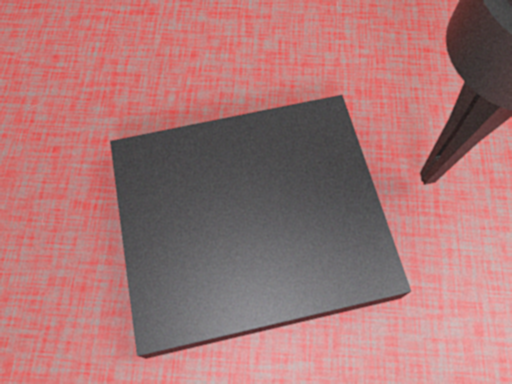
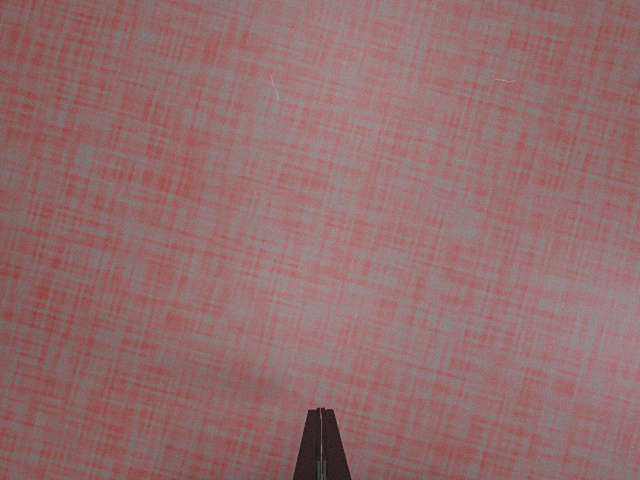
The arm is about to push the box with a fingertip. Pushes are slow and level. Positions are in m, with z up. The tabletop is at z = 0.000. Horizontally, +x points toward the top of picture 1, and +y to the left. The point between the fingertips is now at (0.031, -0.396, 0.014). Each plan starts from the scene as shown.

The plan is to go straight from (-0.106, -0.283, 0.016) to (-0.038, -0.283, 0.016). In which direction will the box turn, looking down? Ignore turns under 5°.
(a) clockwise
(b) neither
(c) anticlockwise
b

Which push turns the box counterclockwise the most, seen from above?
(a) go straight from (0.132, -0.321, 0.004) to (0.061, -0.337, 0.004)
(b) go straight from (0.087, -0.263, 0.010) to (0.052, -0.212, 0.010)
(b)

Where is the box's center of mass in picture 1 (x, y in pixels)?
(251, 217)
